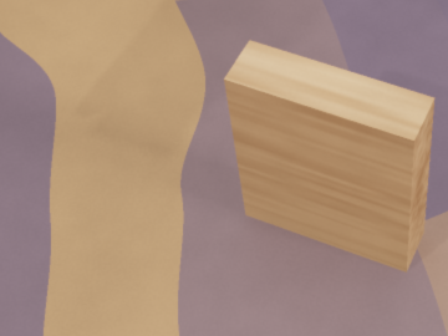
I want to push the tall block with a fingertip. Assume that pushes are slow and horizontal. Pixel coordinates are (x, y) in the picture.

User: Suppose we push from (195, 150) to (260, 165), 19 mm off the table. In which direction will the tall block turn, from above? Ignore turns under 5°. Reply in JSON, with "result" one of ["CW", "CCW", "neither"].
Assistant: {"result": "neither"}
